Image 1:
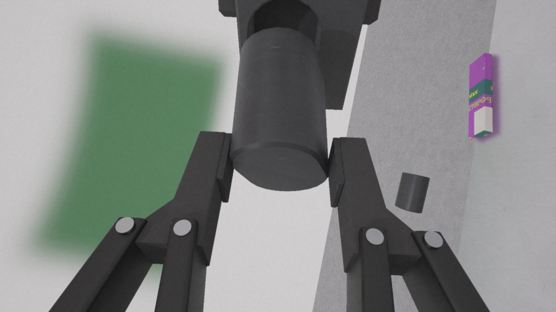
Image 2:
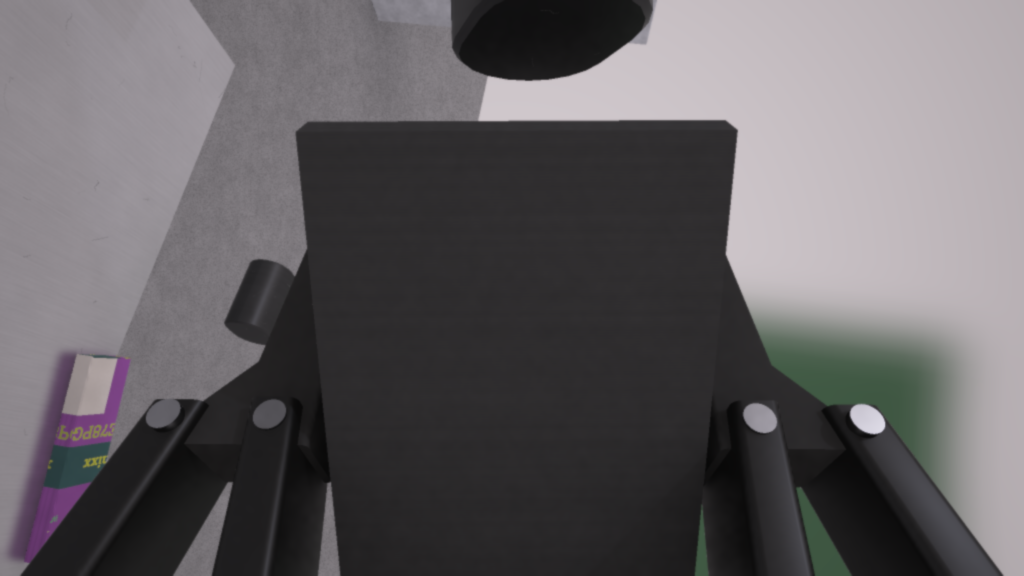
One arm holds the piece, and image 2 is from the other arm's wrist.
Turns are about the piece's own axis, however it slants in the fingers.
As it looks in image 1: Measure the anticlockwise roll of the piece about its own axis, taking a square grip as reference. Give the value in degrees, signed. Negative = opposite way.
21.4
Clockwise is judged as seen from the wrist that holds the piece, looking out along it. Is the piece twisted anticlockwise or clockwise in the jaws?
anticlockwise
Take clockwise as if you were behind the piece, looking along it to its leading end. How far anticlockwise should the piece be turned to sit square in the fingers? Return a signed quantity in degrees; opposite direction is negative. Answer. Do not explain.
-21.4
